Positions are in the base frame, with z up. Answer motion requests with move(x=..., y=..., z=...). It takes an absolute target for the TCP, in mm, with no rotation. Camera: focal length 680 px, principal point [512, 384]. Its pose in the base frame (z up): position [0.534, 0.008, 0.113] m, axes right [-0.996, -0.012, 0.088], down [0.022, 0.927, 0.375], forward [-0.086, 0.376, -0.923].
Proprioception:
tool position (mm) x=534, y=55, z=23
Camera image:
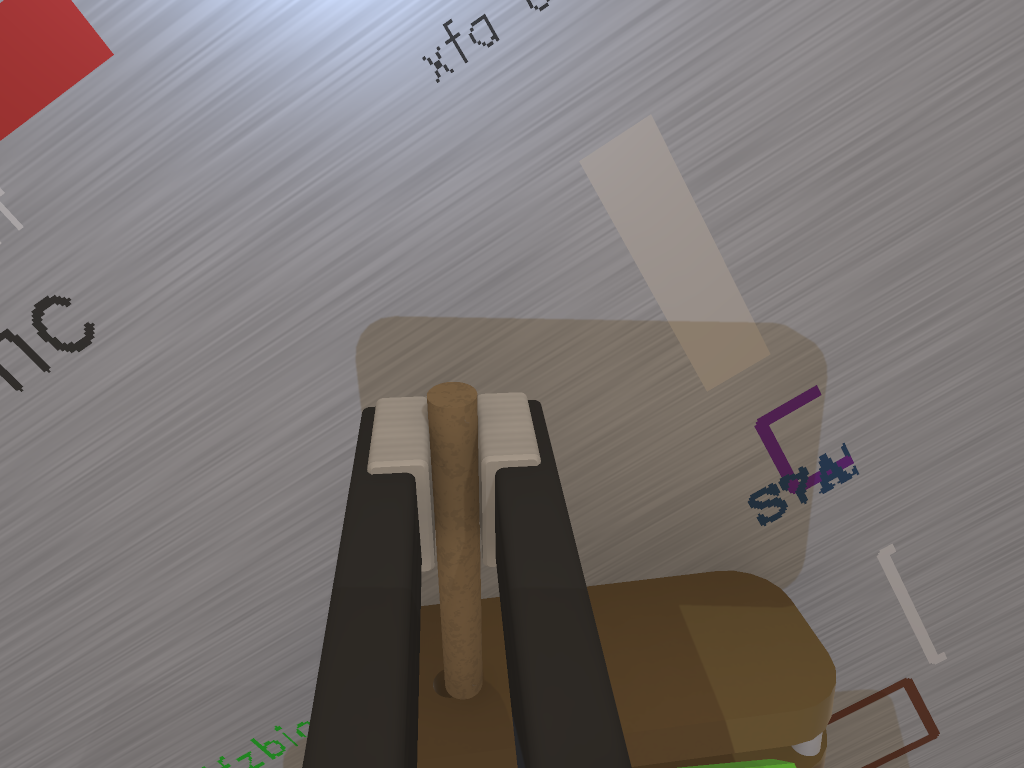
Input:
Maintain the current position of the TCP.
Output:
move(x=534, y=55, z=23)
